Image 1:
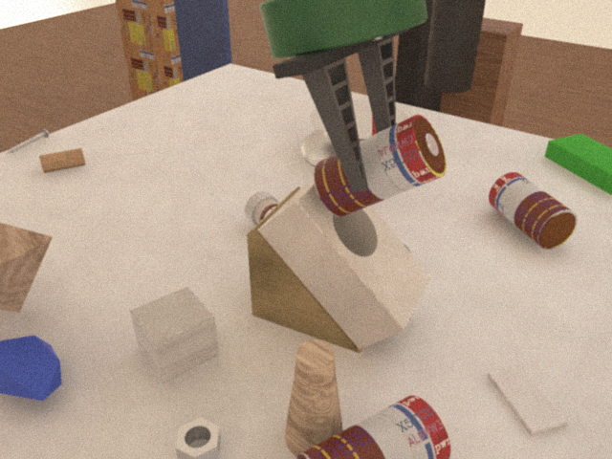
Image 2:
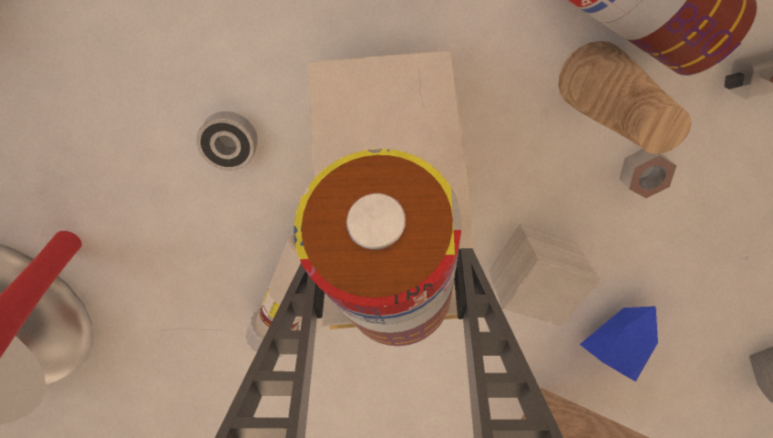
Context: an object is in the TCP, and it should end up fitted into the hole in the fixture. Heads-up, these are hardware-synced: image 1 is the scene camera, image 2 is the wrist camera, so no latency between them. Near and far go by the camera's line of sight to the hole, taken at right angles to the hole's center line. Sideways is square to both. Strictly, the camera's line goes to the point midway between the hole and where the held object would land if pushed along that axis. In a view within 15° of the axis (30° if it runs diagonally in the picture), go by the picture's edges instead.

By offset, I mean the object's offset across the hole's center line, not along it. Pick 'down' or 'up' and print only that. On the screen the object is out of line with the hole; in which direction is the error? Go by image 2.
down
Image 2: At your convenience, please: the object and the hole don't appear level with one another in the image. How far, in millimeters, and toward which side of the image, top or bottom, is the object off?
Toward the bottom, 25.7 mm
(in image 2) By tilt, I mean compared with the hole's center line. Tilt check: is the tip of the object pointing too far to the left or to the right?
right
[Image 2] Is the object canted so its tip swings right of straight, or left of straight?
Right
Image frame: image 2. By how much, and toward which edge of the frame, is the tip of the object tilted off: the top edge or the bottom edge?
10° toward the bottom edge
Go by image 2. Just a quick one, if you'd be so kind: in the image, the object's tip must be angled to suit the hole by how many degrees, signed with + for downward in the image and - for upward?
-10°
